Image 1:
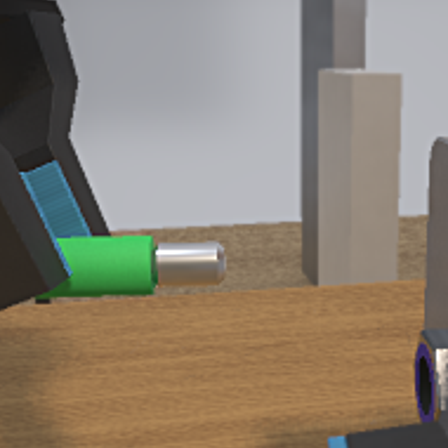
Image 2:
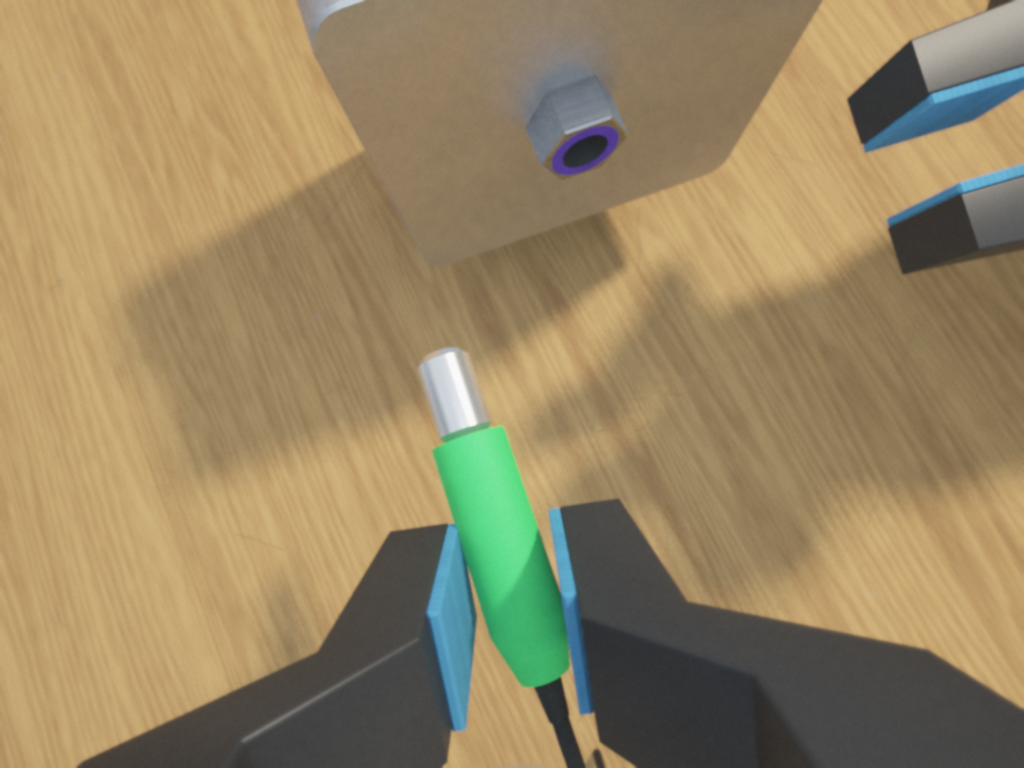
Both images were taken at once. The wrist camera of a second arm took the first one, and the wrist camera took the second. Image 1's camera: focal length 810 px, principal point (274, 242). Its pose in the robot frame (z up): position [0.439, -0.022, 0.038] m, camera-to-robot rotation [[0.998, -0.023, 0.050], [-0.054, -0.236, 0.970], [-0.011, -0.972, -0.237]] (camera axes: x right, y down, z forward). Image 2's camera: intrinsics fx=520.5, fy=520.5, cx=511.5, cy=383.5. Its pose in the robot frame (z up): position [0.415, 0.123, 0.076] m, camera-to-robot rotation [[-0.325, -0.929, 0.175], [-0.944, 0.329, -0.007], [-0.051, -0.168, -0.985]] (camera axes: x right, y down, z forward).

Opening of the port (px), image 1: (424, 385)
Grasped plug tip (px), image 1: (224, 263)
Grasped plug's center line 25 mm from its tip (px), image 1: (95, 266)
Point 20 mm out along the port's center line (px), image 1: (297, 389)
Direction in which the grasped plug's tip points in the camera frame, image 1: [1.00, -0.02, 0.05]
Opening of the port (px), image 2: (584, 151)
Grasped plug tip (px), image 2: (440, 355)
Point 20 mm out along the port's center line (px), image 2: (623, 245)
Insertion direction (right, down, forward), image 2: [-0.32, -0.93, 0.18]
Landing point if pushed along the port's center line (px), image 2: (384, 184)
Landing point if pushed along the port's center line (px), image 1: (382, 259)
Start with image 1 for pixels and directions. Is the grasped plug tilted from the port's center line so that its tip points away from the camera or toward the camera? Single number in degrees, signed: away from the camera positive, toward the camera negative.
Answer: 0
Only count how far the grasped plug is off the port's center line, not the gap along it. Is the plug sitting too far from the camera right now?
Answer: Yes
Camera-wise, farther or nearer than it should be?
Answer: Farther
